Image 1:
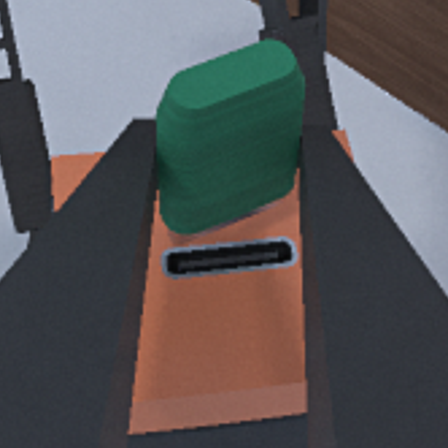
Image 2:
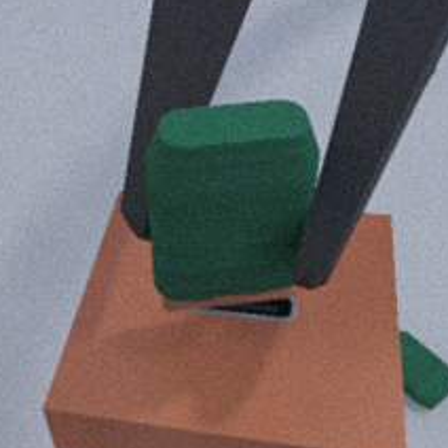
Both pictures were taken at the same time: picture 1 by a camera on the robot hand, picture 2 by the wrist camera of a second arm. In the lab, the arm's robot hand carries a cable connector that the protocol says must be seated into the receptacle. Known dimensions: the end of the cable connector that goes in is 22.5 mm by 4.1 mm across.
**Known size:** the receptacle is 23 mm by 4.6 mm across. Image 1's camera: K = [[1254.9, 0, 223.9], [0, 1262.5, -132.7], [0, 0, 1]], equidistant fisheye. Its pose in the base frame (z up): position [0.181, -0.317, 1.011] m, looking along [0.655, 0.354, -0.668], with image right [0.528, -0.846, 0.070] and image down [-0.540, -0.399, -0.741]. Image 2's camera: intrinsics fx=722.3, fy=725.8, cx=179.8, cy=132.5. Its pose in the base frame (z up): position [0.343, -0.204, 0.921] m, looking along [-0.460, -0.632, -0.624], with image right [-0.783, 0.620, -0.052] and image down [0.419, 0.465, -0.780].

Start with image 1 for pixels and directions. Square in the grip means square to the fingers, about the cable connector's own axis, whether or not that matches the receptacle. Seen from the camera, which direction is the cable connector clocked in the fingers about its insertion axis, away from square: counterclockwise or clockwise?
counterclockwise
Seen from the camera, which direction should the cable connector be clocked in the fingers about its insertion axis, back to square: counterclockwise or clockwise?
clockwise
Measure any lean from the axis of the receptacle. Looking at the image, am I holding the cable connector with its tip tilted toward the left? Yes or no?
No
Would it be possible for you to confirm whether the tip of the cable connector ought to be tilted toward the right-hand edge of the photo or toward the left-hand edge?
It ought to be tilted toward the left-hand edge.
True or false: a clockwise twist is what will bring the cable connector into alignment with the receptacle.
True
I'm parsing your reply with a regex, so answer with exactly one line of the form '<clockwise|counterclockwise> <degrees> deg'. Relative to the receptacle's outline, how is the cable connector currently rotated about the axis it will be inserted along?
counterclockwise 18 deg
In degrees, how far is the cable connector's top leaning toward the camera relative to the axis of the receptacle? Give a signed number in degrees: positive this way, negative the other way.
-1
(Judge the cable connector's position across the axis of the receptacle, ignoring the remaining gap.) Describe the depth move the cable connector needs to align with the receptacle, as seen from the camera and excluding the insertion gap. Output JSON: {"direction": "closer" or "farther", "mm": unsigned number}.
{"direction": "closer", "mm": 4.2}
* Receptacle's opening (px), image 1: (229, 257)
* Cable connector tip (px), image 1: (227, 216)
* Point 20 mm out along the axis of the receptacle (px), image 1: (238, 198)
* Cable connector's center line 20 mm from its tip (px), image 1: (229, 148)
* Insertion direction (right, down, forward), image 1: [-0.07, 0.74, 0.67]
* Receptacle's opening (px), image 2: (229, 301)
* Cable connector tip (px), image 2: (226, 295)
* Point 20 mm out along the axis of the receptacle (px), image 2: (227, 224)
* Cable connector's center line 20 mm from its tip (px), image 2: (230, 217)
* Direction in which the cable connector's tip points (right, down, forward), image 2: [0.02, 0.75, 0.66]
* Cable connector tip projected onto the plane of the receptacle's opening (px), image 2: (227, 321)
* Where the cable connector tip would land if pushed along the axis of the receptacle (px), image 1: (224, 237)
